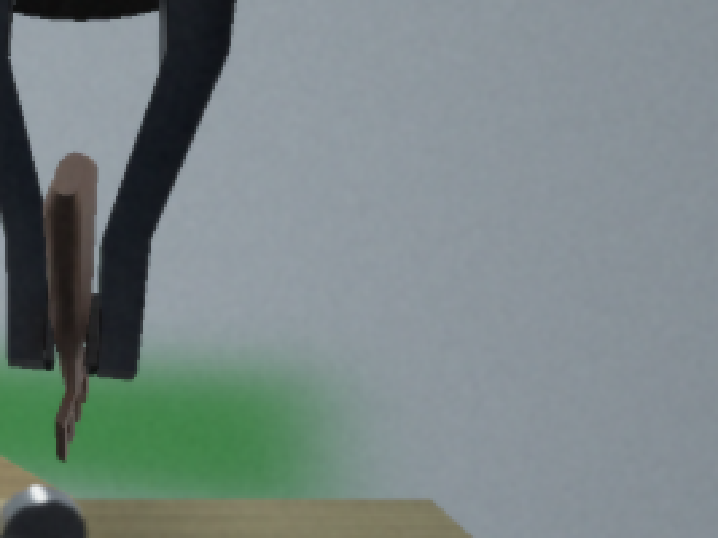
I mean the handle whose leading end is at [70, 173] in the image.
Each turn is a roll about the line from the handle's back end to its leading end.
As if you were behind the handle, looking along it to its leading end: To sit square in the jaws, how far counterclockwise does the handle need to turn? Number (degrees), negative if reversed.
-15

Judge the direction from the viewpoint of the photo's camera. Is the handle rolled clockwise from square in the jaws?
Yes

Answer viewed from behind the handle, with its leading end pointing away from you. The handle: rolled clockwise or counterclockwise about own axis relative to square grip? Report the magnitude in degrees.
15° counterclockwise

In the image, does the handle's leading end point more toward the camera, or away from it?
Toward
